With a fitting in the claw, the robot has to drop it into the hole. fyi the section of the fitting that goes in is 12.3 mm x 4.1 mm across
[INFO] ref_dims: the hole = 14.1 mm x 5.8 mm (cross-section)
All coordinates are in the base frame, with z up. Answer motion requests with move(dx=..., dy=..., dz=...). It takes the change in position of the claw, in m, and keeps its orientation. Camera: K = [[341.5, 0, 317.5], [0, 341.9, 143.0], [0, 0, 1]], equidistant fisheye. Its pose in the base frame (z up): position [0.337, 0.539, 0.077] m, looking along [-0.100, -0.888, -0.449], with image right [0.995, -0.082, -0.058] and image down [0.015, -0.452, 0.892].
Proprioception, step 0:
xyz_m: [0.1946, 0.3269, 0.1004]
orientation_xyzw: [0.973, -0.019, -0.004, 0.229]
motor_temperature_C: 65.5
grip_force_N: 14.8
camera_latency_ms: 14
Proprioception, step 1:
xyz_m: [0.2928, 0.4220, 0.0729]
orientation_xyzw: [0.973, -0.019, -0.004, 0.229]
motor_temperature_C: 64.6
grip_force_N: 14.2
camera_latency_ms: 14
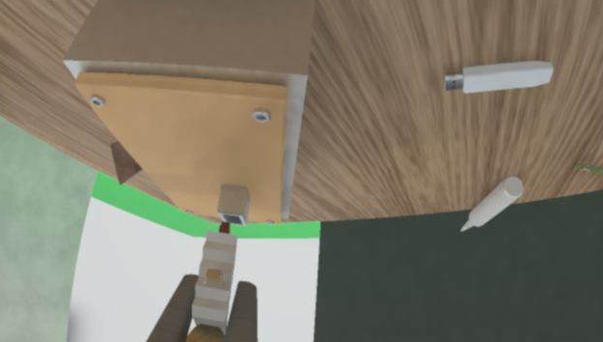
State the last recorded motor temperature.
64.6 C
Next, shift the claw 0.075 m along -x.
move(dx=-0.0750, dy=0.0000, dz=0.0000)
